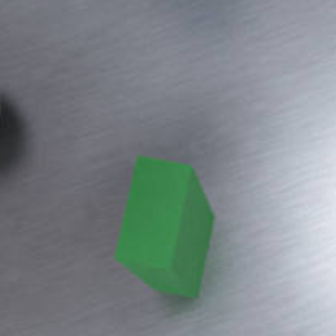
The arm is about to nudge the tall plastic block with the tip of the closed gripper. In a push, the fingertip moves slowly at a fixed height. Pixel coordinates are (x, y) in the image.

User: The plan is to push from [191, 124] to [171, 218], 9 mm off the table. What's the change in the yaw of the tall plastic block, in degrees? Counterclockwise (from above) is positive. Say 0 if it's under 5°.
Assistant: 29
